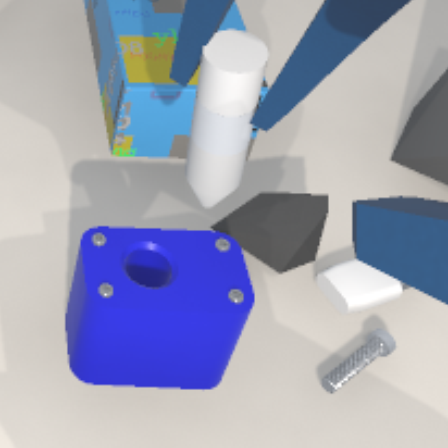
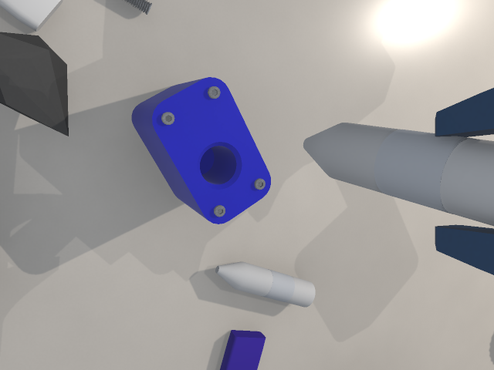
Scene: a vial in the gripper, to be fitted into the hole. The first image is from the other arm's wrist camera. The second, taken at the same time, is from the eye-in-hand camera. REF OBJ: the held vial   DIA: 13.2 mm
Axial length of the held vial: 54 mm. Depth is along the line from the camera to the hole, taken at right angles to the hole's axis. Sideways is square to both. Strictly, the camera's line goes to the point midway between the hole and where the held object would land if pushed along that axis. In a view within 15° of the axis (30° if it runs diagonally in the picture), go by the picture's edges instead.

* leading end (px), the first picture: (207, 202)
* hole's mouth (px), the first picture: (149, 264)
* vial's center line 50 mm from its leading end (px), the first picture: (233, 63)
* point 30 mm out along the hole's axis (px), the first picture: (168, 197)
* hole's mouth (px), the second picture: (220, 165)
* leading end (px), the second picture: (308, 144)
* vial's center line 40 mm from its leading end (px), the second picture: (461, 176)
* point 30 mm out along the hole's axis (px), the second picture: (259, 179)
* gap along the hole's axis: 42.0 mm
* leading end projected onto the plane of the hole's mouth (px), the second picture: (240, 135)
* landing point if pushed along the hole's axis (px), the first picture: (175, 300)
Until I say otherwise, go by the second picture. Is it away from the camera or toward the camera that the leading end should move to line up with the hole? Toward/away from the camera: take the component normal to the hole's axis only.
toward
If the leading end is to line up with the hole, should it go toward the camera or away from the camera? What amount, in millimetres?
toward, 5.1 mm
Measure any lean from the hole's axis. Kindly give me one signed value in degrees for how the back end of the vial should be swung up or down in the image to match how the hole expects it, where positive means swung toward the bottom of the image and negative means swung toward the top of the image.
-2.2°
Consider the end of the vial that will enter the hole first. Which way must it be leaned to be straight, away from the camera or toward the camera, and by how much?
Away from the camera, 7.7°
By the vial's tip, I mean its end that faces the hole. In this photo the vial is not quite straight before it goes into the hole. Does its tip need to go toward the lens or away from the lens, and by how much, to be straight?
Away from the lens, 7.7°
